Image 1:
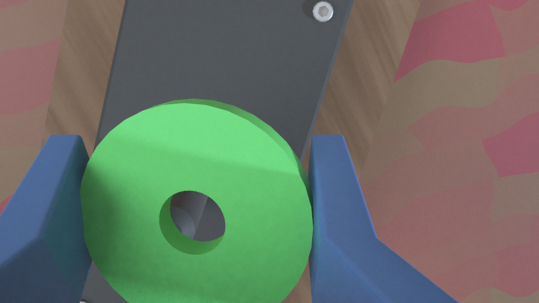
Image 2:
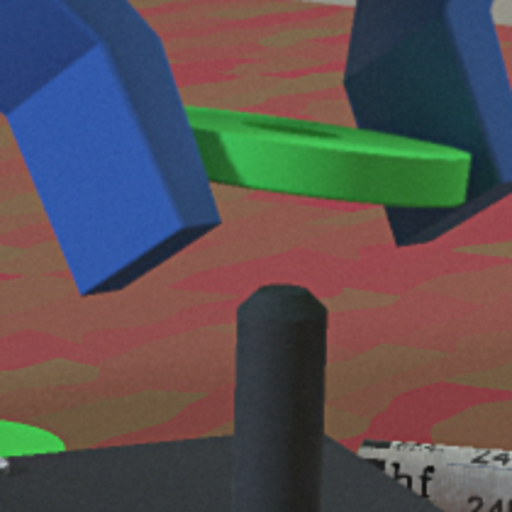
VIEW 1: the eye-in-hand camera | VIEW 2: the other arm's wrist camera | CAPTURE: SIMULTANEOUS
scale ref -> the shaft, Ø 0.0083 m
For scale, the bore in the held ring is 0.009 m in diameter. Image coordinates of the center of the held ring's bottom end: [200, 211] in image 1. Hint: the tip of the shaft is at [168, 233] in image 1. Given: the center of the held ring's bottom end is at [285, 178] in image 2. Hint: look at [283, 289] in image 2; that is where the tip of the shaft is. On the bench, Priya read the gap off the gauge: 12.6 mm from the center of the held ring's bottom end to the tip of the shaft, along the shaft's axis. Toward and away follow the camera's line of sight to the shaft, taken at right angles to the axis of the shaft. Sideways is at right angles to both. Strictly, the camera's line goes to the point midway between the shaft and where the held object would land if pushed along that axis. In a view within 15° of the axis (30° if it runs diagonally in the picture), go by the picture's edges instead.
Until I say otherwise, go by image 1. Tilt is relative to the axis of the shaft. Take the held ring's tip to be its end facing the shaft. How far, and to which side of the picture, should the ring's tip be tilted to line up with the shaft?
7.8° to the left
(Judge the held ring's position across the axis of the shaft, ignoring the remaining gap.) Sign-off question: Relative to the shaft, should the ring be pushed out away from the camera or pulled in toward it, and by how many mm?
Out away from the camera, 10.9 mm
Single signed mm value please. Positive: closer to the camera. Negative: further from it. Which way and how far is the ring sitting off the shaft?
10.9
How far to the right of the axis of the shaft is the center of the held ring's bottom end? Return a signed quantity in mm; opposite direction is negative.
3.2
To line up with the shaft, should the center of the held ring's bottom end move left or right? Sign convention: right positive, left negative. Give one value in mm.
-3.2
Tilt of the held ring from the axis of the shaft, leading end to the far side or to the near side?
near side
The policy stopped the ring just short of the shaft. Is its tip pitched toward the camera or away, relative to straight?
Its tip is pitched toward the camera.
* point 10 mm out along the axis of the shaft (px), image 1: [155, 260]
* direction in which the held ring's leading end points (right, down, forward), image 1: [0.15, -0.24, 0.96]
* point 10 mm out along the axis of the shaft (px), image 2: [286, 182]
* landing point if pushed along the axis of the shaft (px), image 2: [280, 319]
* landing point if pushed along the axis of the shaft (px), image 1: [210, 184]
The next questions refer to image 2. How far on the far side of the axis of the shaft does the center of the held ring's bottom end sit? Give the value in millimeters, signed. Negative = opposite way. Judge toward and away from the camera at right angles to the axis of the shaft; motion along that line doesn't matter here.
-11.3
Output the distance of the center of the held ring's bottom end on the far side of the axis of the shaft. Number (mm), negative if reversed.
-11.3
